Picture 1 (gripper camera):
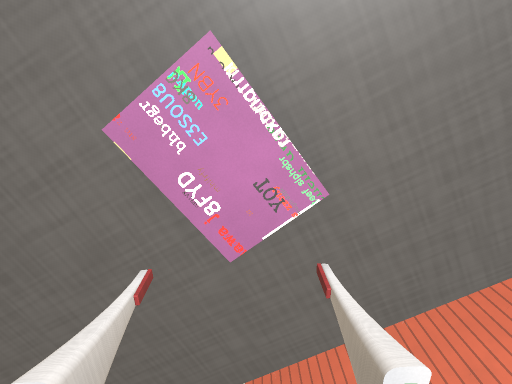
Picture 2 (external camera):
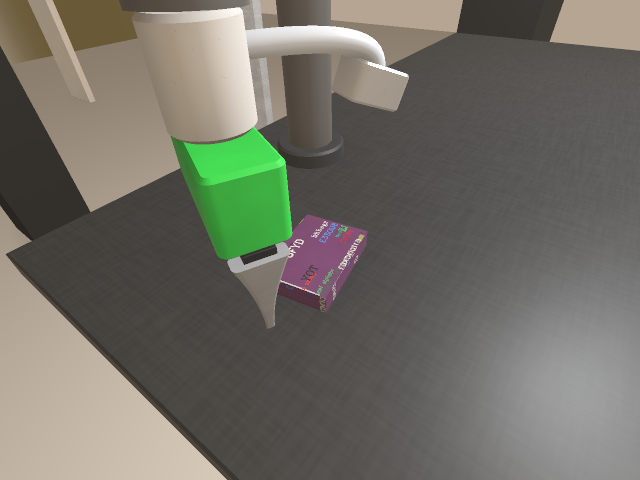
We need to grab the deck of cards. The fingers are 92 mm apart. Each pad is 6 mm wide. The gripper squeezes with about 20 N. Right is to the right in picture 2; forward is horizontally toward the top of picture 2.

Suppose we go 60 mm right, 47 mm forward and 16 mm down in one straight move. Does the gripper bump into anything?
Yes
